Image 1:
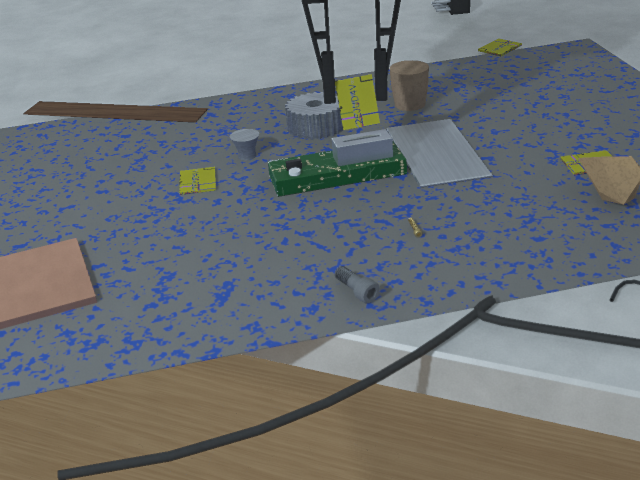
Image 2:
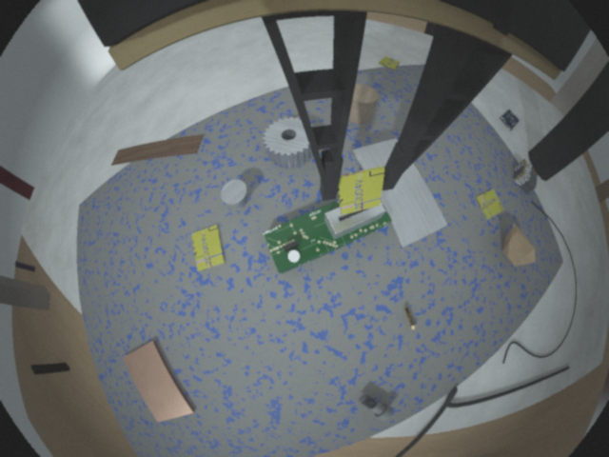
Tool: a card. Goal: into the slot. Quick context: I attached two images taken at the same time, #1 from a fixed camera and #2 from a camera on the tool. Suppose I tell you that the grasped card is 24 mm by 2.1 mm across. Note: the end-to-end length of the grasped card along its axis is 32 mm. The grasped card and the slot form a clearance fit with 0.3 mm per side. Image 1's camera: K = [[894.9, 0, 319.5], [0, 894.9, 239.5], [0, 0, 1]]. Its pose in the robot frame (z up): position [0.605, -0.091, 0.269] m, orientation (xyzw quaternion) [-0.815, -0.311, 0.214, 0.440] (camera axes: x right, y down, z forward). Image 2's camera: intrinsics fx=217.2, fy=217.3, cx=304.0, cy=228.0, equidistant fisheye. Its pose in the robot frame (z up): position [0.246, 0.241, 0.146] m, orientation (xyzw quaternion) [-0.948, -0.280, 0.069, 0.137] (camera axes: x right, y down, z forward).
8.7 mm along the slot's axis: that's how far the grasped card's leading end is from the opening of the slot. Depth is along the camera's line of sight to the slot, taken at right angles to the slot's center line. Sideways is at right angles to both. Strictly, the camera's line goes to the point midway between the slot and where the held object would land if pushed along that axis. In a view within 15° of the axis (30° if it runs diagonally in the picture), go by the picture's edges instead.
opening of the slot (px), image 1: (361, 137)
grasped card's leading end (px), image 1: (361, 126)
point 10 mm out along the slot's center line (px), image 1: (360, 123)
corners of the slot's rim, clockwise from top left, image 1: (343, 140), (379, 133), (380, 135), (344, 141)
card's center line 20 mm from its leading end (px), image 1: (356, 96)
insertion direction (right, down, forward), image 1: [0.08, 0.85, 0.52]
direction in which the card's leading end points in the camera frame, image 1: [0.19, 0.93, 0.31]
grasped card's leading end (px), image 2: (360, 209)
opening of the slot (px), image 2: (356, 211)
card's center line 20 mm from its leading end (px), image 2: (360, 187)
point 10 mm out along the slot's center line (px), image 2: (359, 205)
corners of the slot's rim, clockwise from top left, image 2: (338, 217), (371, 202), (373, 206), (340, 221)
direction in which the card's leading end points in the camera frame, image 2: [0.21, 0.47, 0.86]
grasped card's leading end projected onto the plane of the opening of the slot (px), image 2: (357, 214)
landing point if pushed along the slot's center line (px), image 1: (362, 139)
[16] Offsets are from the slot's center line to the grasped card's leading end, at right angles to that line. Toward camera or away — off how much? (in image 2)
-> 1.2 mm toward the camera.
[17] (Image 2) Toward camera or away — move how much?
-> 1.2 mm away from the camera.
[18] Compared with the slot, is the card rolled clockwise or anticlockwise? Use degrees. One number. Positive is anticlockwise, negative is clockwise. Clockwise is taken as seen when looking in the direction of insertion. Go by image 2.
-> -13
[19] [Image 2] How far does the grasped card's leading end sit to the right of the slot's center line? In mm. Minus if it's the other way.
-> 1.5
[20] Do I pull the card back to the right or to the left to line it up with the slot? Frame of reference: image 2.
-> left
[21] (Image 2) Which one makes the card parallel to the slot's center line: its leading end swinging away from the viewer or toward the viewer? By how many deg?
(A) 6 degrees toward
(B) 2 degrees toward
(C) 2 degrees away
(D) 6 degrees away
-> D
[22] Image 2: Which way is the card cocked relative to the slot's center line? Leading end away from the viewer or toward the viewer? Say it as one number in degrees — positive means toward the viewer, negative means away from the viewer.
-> 6
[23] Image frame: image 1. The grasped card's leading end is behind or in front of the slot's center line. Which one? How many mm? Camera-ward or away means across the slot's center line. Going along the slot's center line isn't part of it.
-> in front, 1.9 mm
